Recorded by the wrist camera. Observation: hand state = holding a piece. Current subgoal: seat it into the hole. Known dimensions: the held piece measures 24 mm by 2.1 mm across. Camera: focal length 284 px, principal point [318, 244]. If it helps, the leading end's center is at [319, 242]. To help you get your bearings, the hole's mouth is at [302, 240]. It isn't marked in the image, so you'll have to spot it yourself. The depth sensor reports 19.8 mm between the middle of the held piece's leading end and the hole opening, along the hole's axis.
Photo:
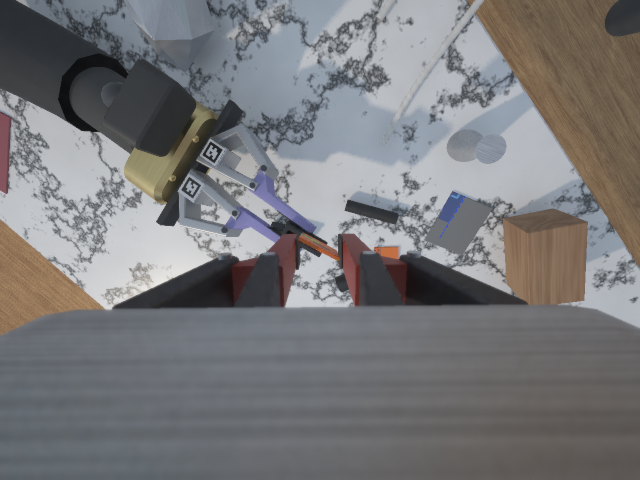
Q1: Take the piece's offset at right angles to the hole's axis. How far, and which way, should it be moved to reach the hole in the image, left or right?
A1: 11.3 mm left
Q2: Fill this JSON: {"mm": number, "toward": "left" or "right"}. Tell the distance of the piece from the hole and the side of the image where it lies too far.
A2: {"mm": 11.3, "toward": "right"}
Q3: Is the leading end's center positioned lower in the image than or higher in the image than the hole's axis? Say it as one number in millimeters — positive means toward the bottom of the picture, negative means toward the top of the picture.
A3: -0.7
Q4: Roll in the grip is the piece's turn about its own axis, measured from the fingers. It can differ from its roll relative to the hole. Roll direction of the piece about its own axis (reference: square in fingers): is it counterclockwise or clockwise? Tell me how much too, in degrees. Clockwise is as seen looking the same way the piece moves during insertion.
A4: 29° clockwise
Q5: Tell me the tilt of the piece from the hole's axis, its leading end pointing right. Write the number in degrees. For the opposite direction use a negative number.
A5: 0
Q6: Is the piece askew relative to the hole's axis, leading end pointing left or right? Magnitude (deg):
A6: 0°
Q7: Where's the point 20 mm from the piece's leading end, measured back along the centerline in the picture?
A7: [319, 246]
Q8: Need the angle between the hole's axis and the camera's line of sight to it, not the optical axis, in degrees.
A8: 6
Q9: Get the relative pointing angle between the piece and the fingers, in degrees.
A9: 5
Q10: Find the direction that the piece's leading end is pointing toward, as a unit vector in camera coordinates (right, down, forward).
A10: [0.00, -0.11, 0.99]
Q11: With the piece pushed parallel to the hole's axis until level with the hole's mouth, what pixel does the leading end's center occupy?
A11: [318, 239]
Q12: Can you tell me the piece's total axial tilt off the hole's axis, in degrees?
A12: 0
